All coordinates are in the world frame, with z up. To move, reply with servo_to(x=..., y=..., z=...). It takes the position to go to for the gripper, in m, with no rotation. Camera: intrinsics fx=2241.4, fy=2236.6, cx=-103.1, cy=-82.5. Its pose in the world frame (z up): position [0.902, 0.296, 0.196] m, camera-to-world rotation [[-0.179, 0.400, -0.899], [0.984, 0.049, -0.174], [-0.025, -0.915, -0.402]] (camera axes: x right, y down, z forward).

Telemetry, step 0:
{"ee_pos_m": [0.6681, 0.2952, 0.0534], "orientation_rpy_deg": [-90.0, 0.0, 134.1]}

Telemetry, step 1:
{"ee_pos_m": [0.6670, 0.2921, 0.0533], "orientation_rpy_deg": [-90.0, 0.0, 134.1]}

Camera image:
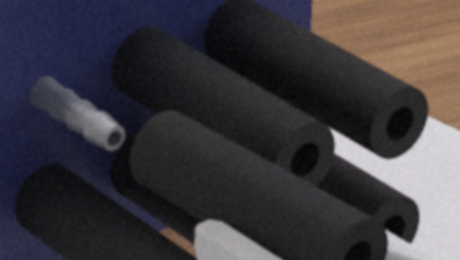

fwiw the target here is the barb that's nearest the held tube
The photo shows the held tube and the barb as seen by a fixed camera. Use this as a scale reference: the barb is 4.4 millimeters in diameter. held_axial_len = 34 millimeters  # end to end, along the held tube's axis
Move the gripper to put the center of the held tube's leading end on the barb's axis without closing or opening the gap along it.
servo_to(x=0.6667, y=0.2924, z=0.0500)

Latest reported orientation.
[-90.0, 0.0, 134.1]

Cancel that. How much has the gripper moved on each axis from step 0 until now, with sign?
[-0.0011, -0.0031, -0.0001]

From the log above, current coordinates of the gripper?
[0.6670, 0.2921, 0.0533]
